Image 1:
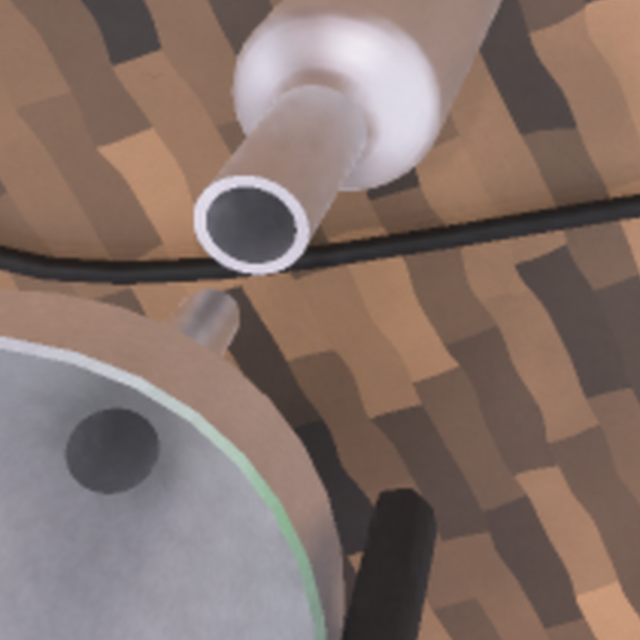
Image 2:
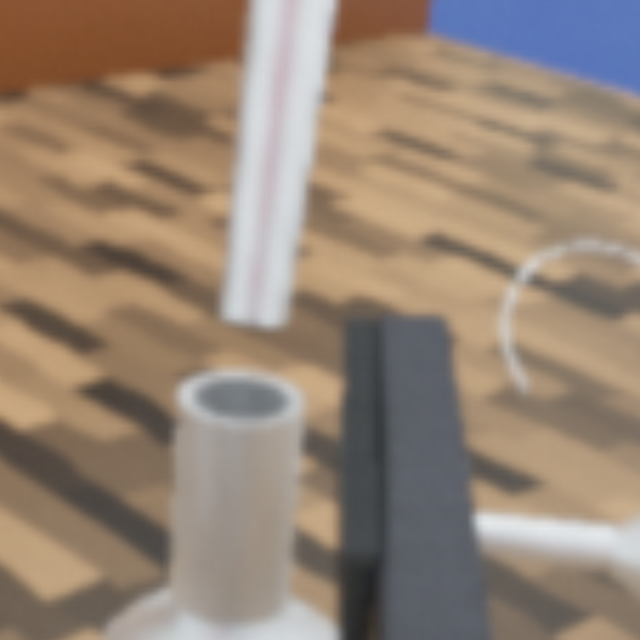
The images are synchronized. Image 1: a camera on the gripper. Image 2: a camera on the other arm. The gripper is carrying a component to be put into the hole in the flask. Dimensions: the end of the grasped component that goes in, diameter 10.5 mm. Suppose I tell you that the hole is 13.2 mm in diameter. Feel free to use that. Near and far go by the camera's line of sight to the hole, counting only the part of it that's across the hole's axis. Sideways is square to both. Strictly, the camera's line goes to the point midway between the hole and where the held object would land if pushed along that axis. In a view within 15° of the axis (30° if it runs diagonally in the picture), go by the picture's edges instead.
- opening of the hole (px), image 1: (251, 225)
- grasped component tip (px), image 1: (207, 318)
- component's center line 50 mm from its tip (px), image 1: (86, 487)
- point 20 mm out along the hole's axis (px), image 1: (194, 309)
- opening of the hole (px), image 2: (241, 398)
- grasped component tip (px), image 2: (252, 322)
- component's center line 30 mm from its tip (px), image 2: (282, 77)
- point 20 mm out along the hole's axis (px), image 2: (250, 254)
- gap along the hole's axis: 13.5 mm
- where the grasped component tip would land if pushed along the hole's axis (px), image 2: (246, 420)
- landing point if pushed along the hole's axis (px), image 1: (244, 262)
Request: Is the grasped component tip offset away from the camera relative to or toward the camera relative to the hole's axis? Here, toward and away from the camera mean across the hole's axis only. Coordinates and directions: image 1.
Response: away
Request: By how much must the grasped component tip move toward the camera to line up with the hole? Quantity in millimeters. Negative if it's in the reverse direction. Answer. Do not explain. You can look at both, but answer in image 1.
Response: 6.2
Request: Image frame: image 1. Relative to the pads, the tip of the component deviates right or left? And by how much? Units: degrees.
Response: left, 10°
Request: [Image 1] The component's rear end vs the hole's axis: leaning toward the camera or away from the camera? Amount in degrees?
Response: toward, 21°
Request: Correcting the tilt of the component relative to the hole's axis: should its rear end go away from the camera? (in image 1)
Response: yes
